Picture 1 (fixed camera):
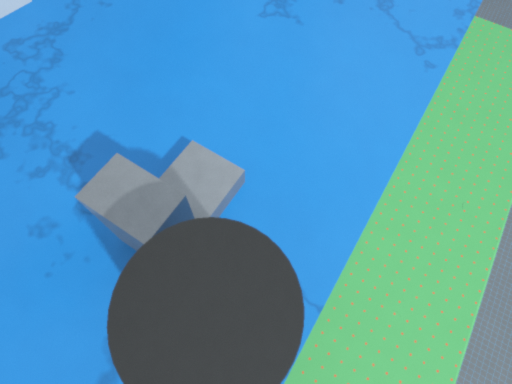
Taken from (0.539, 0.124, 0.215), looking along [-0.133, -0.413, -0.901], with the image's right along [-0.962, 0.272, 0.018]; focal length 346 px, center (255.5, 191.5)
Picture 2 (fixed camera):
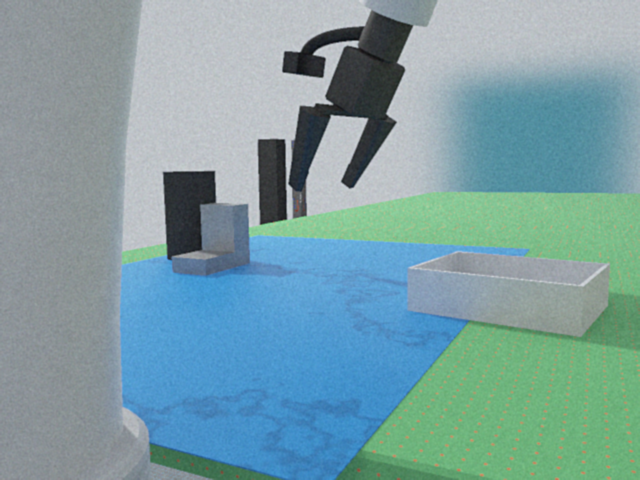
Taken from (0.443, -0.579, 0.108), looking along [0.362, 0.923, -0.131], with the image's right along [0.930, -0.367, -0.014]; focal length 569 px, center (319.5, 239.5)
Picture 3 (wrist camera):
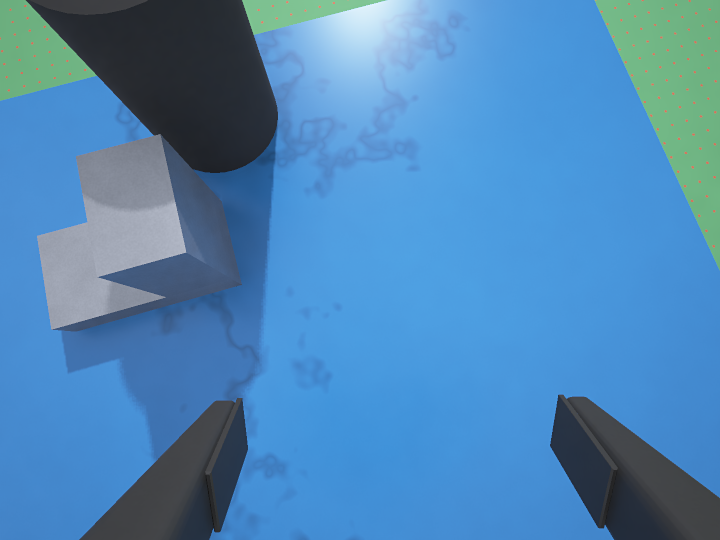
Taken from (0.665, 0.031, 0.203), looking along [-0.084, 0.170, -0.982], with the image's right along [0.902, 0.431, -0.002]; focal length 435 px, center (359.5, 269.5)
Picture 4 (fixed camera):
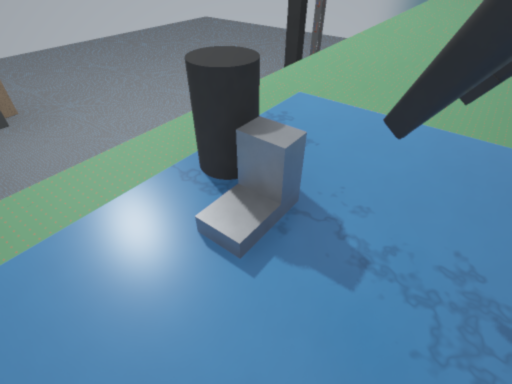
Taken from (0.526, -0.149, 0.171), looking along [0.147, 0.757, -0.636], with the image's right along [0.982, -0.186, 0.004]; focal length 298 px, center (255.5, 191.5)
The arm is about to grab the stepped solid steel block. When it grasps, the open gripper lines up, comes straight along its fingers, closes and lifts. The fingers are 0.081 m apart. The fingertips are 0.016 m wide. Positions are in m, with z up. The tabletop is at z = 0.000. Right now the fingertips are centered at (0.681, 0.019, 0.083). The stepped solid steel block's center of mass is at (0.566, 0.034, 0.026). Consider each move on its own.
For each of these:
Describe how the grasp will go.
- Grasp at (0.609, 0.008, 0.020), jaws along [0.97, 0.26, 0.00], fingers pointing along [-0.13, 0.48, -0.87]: The fingers miss it, and close on air.
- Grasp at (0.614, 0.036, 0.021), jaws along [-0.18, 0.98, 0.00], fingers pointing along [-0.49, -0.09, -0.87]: The fingers miss it, and close on air.
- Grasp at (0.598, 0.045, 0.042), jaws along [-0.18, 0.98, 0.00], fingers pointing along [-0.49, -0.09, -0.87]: It slips out as the fingers close.
